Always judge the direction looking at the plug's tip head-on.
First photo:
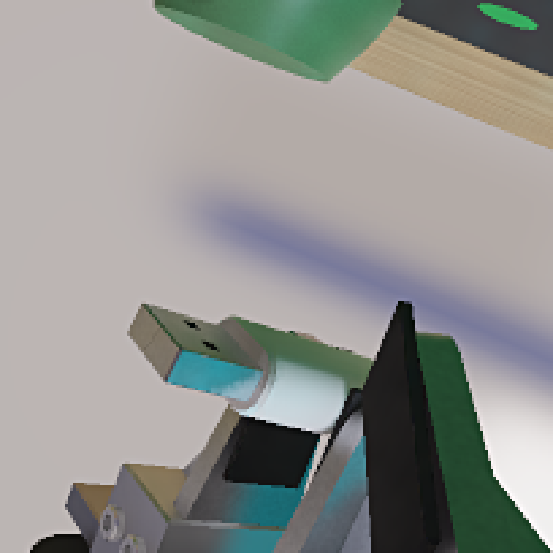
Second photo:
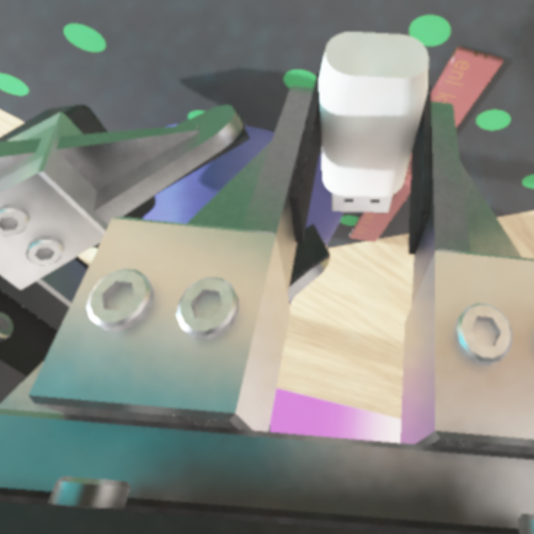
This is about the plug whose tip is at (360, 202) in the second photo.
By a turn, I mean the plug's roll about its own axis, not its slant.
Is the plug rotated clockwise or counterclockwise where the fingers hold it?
clockwise
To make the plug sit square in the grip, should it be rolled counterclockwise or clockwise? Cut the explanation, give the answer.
counterclockwise
